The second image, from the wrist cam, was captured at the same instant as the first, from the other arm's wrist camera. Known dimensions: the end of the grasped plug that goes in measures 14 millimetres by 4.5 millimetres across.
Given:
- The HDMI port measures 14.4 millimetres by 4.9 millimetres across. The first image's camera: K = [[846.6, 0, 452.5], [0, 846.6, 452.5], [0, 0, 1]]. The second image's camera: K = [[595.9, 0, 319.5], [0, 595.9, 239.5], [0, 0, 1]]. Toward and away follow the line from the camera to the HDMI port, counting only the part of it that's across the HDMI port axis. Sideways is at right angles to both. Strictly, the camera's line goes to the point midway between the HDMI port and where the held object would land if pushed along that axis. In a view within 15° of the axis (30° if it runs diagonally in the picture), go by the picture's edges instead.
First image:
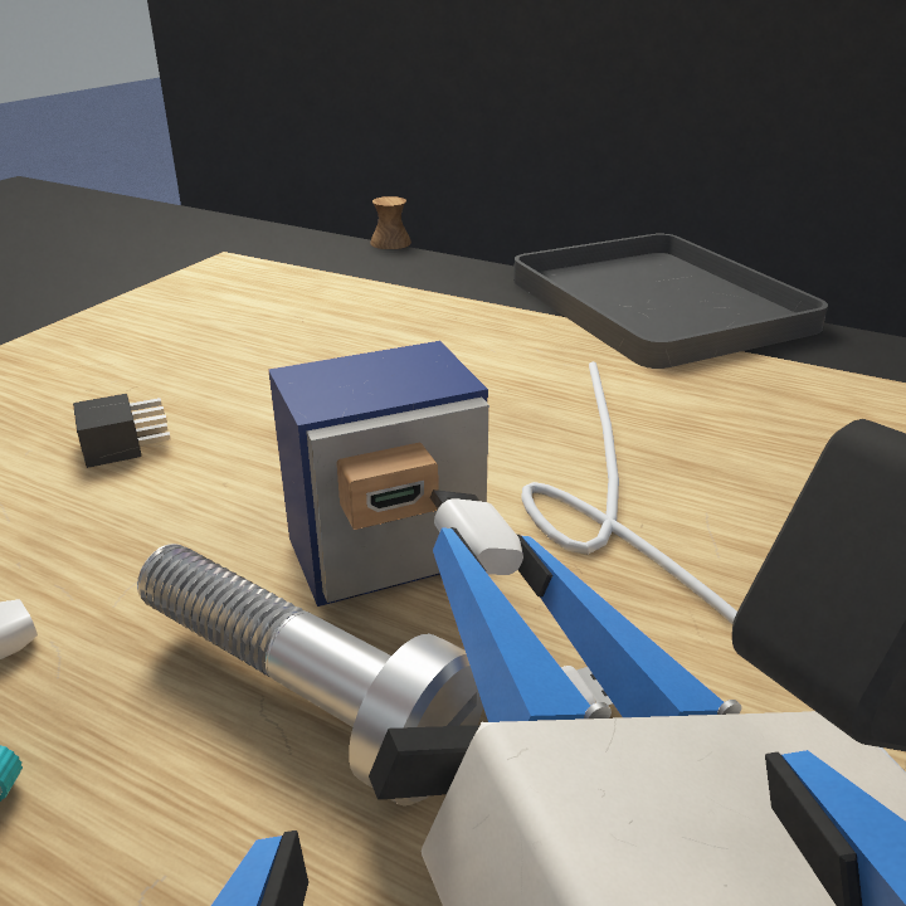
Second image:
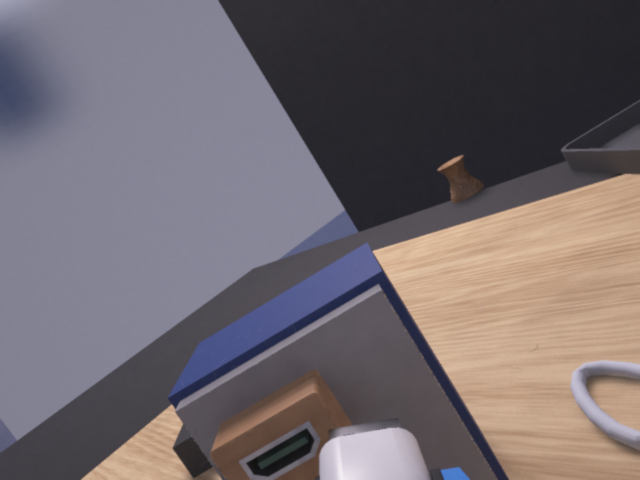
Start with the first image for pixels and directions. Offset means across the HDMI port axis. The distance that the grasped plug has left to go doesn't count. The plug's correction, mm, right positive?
-12.6 mm
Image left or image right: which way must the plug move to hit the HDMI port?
Image left
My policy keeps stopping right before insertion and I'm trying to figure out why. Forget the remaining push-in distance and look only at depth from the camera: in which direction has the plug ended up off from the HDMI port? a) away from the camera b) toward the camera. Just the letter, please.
a
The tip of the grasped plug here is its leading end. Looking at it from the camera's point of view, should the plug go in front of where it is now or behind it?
front
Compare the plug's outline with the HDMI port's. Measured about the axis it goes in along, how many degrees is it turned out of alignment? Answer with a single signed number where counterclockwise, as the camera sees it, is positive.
-22 degrees
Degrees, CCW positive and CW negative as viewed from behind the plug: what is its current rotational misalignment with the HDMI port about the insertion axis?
-22°
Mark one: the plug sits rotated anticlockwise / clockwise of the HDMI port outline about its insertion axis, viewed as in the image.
clockwise
